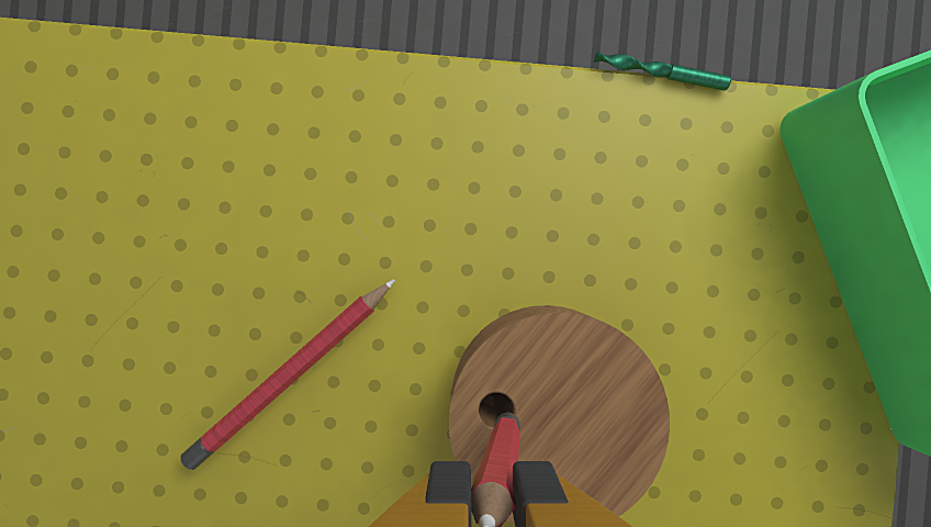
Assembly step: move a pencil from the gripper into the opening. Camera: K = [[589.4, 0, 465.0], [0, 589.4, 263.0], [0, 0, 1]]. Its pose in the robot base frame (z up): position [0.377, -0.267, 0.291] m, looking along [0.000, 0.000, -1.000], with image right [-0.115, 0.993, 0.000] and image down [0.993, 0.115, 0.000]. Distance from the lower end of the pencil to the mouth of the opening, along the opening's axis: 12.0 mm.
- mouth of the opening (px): (496, 410)
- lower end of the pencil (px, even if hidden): (507, 424)
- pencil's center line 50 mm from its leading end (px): (503, 446)
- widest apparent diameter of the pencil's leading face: 20 px
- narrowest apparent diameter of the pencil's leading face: 20 px
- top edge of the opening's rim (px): (496, 392)
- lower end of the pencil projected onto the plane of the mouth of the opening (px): (505, 417)

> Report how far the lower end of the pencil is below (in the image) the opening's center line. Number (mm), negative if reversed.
3

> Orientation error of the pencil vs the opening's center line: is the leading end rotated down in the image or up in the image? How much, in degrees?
down, 8°

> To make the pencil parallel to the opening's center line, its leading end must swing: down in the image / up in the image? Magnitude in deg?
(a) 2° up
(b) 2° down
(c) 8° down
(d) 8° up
d

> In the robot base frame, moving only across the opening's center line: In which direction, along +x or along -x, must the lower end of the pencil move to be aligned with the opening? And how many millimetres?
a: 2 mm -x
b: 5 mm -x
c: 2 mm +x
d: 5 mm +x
a

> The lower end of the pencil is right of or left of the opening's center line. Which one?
right

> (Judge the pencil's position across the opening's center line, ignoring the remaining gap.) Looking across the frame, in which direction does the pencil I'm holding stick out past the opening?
To the right.

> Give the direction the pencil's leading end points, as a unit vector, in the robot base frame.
[0.12, 0.11, -0.99]

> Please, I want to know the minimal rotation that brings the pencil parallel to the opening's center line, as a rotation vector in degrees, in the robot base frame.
[-7, 7, 0]

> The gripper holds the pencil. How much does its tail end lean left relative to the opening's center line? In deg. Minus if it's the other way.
6

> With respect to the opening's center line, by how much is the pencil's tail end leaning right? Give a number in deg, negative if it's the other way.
-6
